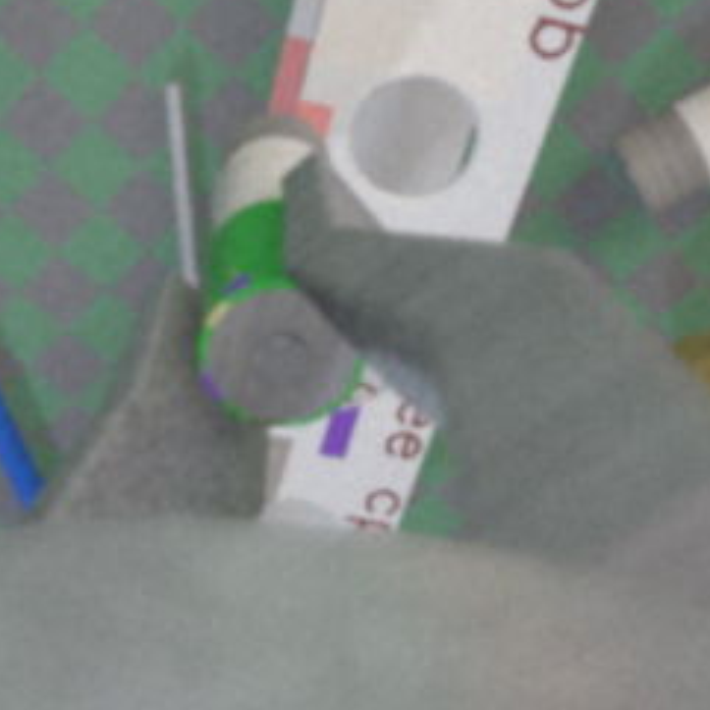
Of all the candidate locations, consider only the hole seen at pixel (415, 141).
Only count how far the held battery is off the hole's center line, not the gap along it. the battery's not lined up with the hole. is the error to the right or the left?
to the left
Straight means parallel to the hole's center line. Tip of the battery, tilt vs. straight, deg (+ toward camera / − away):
-3°
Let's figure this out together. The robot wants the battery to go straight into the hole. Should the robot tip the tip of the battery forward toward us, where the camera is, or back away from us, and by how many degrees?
Forward toward us, 3 degrees.
